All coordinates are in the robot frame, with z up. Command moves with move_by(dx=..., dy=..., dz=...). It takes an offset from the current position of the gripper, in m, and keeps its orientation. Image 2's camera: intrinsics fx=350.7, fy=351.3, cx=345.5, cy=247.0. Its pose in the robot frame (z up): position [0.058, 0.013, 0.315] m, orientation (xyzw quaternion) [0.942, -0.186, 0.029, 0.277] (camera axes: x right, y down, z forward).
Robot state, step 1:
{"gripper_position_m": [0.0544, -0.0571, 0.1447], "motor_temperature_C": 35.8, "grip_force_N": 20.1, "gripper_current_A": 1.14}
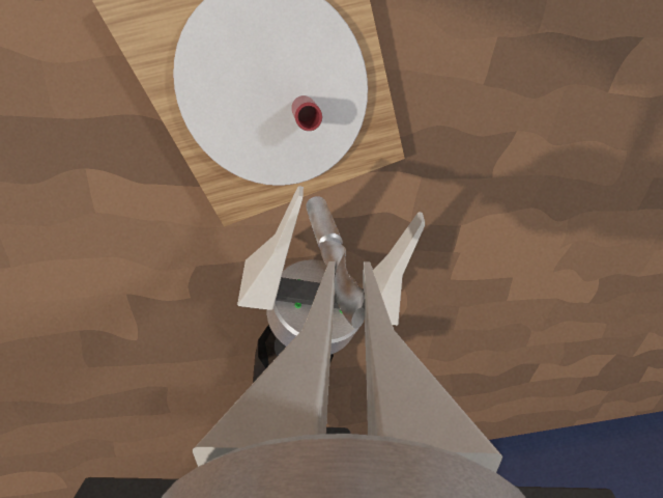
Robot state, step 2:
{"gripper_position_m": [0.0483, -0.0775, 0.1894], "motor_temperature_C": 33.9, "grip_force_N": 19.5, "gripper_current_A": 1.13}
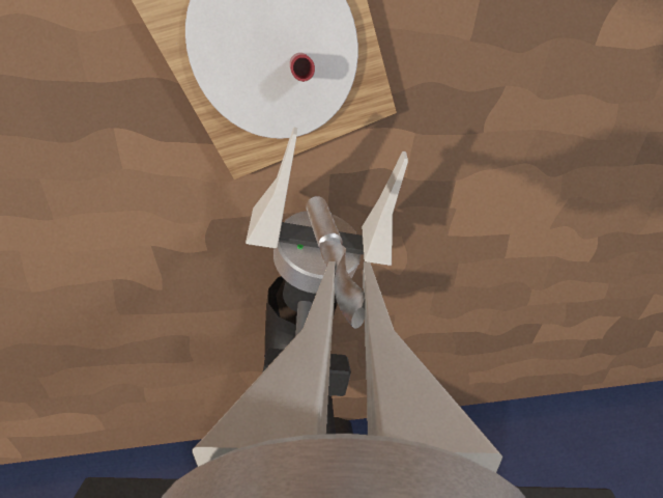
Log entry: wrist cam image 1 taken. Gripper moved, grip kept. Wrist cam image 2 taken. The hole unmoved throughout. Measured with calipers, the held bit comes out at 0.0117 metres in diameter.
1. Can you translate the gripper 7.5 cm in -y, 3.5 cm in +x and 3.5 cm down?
move_by(dx=0.0350, dy=-0.0750, dz=-0.0350)
